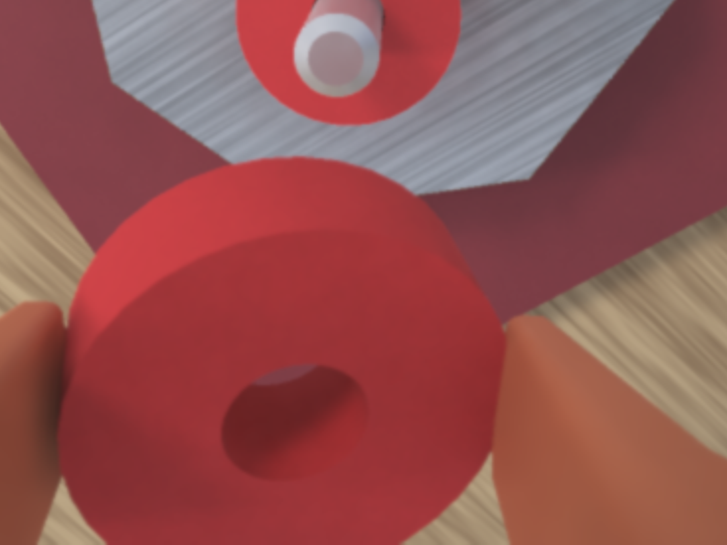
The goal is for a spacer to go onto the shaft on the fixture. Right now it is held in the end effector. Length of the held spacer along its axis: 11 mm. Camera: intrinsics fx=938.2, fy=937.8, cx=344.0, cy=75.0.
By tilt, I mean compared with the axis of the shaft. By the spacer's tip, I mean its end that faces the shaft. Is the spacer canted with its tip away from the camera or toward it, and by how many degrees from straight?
Tip toward the camera, 6.1°
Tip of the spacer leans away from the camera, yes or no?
No
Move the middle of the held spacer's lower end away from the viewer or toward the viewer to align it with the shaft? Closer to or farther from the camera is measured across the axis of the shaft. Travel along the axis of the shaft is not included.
Toward
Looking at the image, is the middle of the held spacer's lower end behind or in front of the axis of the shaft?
Behind
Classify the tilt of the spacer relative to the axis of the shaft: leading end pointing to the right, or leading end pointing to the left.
Left
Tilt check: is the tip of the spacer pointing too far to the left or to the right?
left
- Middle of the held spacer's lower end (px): (274, 332)
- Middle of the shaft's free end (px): (335, 58)
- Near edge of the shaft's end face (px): (342, 32)
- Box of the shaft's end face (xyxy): [307, 31, 363, 85]
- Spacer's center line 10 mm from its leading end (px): (293, 411)
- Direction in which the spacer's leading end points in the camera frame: [-0.22, -0.40, 0.89]
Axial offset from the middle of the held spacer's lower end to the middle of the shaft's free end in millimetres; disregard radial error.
Unclear when looking along the axis: roughly 33 to 47 mm. A side view would settle it.
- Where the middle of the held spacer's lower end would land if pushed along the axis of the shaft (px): (314, 174)
